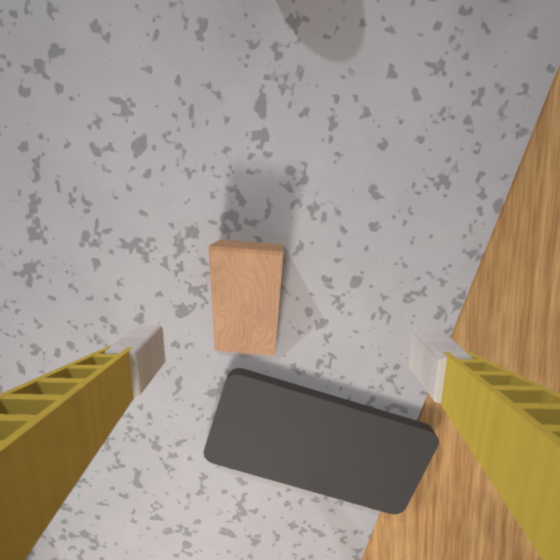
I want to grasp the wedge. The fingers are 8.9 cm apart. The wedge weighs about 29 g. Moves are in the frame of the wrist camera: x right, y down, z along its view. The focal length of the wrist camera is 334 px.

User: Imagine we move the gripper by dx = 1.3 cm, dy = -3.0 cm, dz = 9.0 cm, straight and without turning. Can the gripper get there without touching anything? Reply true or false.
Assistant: false
